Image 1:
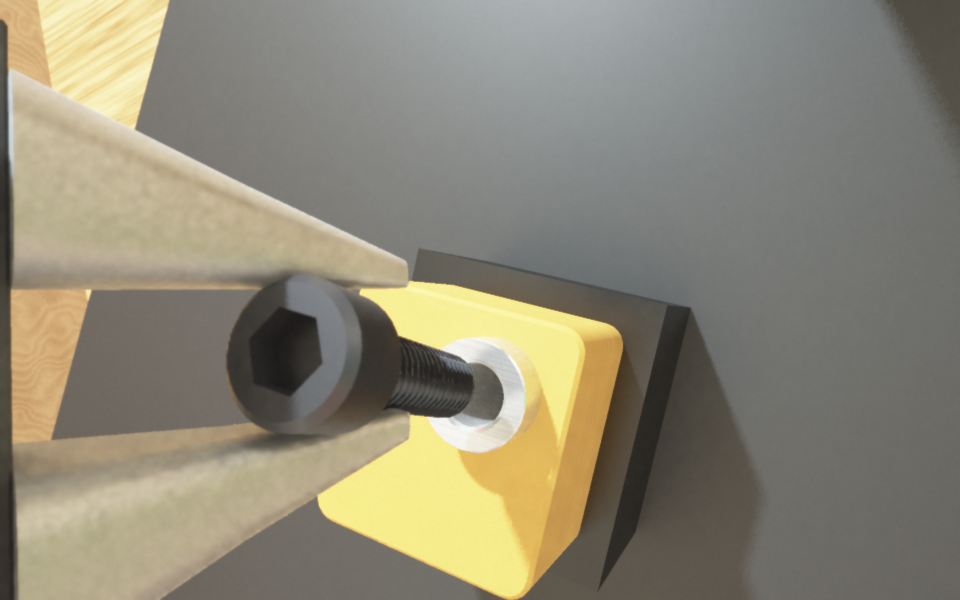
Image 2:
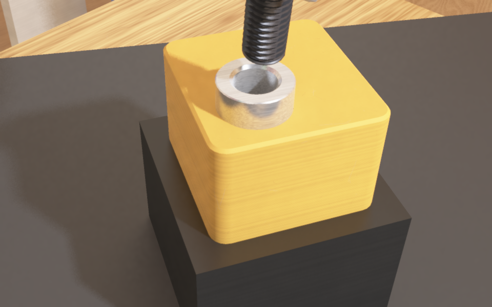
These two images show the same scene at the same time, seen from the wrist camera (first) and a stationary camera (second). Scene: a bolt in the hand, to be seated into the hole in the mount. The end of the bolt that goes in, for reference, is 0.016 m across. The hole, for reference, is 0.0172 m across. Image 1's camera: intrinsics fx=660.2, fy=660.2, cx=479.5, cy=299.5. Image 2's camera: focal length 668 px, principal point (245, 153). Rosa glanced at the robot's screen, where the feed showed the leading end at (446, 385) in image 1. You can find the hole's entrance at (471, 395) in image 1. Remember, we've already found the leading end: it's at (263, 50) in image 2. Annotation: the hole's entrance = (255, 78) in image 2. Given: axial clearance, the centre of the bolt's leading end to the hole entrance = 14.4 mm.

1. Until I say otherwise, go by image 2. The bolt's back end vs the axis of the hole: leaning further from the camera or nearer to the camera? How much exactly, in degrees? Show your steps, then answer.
If it were straight, the bolt would be seen about 57° from end-on
It's seen about 47° from end-on
Its back end leans 57 - 47 = 10° nearer to the camera, so its leading end points further from the camera
Answer: 10° nearer

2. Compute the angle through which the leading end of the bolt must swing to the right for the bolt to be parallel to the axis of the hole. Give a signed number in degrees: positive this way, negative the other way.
3

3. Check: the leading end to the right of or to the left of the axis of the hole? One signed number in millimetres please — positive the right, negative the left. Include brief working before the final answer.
Leading end at (263, 50), hole at (255, 78)
Gap along the axis ≈ 14.4 mm
Pushed straight in, it lands at (261, 84)
Its miss has a component of 6.4 px to the right
Scale that way ≈ 2.71 px/mm
Offset = 6.4 / 2.71 = 2.4 mm
Answer: 2.4

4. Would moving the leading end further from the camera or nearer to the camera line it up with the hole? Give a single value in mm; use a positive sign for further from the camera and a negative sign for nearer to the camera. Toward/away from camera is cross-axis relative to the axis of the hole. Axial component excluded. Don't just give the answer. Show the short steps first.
Image 2: leading end at (263, 50), hole at (255, 78)
Image 1: leading end at (446, 385), hole at (471, 395)
Let g be the gap along the axis, d the offset away from image 2's camera, and s the offset to the right in image 2
s ≈ 2.4 mm
In image 2 it looks 9.9 mm out along the axis: 0.82 g + 0.58 d = 9.9
In image 1 it looks -3.9 mm across the axis (down is positive): 0.62 d - 0.78 s = -3.9
Solving: g = 14.4 mm, d = -3.3 mm
Answer: 3.3
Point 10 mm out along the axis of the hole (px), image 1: (454, 400)
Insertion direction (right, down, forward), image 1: [0.41, 0.02, 0.91]
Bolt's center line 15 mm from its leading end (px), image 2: (267, 18)
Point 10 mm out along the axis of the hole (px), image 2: (256, 56)
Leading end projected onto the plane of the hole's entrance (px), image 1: (471, 380)
